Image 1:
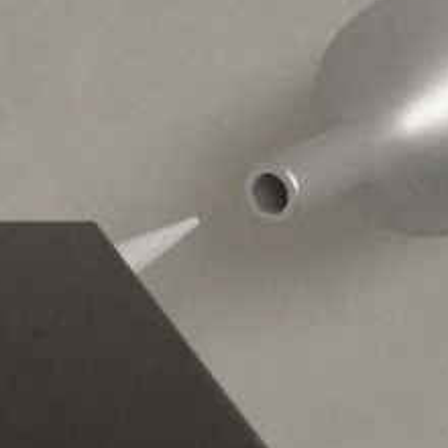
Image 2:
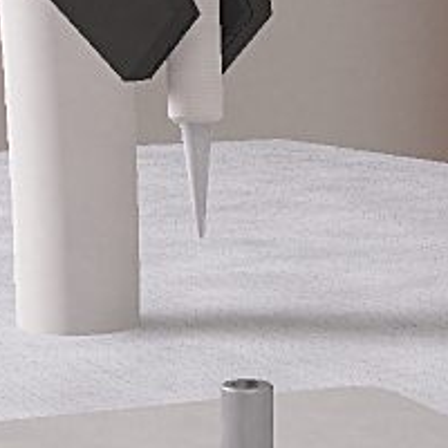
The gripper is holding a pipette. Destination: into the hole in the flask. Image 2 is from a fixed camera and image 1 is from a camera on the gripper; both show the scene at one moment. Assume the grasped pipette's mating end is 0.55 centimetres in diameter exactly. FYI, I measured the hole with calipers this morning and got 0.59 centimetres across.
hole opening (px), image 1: [270, 193]
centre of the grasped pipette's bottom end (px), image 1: [195, 221]
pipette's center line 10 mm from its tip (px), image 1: [147, 248]
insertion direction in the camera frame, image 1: [0.61, -0.35, 0.71]
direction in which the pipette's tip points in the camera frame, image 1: [0.56, -0.37, 0.74]
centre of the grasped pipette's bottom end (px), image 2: [200, 238]
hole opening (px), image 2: [246, 384]
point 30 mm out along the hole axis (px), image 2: [247, 214]
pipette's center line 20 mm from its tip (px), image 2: [196, 122]
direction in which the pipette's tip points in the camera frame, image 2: [0.04, 0.99, 0.15]
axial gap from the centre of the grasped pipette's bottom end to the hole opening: 25.7 mm
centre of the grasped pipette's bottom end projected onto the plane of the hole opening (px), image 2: [201, 382]
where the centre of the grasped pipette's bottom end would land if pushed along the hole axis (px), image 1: [310, 165]

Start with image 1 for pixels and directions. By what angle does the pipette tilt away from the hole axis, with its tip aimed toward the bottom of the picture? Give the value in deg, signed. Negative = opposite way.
-2

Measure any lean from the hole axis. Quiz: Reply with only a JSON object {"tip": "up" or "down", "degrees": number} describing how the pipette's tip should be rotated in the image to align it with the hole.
{"tip": "down", "degrees": 2}

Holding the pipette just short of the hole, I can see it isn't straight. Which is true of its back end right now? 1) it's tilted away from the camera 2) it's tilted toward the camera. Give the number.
2

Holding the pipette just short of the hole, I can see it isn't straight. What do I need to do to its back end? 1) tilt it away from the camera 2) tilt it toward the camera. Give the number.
1

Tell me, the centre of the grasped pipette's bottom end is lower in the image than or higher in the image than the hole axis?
higher

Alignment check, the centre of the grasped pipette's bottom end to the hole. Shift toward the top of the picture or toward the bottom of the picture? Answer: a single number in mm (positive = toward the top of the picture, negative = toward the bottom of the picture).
-1.1

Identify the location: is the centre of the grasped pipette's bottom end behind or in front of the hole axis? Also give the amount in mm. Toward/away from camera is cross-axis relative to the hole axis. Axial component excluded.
in front, 8.1 mm

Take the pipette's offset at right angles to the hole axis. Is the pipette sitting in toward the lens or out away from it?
in
